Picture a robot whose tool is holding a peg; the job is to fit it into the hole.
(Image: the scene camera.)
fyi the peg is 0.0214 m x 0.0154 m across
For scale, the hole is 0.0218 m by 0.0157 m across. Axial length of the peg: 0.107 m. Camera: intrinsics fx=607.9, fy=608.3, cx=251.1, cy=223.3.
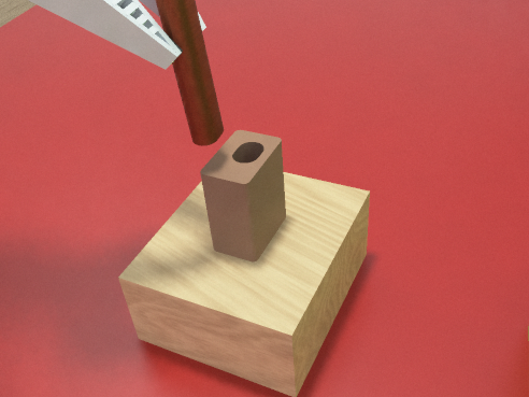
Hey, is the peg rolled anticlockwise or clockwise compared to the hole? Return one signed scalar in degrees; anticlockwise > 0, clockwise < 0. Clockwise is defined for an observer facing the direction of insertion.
+6.2
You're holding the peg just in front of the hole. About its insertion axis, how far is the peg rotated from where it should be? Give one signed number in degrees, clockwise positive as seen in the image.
-6.2°
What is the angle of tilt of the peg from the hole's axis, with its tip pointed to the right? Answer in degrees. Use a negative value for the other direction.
+4.4
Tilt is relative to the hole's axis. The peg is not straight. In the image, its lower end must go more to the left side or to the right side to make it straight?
left
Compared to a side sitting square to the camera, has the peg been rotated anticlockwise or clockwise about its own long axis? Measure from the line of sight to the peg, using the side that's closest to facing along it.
Clockwise
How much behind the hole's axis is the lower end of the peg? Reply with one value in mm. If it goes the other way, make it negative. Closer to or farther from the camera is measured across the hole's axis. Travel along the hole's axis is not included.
-3.4
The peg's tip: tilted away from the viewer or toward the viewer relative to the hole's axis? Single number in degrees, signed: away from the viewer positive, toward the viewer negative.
-2.8
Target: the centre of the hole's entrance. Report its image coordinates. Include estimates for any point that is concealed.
x=248, y=152
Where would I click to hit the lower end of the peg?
x=208, y=136
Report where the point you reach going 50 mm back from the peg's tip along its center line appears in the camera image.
x=188, y=51
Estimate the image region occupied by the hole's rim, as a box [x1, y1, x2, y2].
[232, 142, 264, 163]
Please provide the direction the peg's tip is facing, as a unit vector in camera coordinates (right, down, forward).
[0.16, 0.77, 0.62]
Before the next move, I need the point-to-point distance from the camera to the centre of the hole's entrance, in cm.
35.4 cm
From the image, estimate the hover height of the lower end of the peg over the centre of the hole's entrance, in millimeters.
16.1 mm
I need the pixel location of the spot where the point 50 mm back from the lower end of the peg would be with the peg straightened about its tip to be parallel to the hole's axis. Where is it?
x=195, y=52
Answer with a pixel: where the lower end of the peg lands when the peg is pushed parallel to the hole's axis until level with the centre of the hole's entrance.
x=212, y=160
